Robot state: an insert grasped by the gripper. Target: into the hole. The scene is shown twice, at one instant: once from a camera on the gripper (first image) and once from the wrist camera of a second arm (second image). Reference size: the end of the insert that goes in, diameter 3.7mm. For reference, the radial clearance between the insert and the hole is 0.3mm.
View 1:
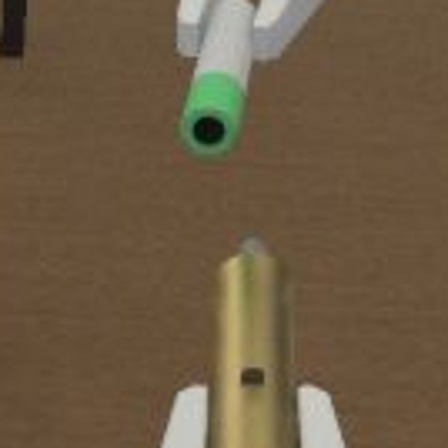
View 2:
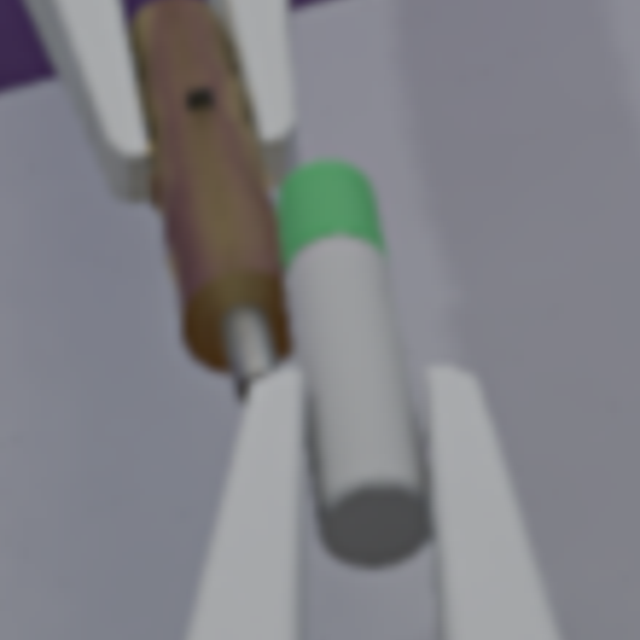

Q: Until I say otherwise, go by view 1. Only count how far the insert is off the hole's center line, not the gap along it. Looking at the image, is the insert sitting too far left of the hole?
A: No

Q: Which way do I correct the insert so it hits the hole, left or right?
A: left

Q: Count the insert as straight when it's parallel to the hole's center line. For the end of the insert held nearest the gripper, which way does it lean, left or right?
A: right

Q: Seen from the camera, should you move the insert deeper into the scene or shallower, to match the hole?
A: Shallower

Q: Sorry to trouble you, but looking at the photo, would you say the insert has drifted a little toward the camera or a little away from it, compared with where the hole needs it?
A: away

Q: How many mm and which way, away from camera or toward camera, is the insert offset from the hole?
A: 16 mm away from the camera.
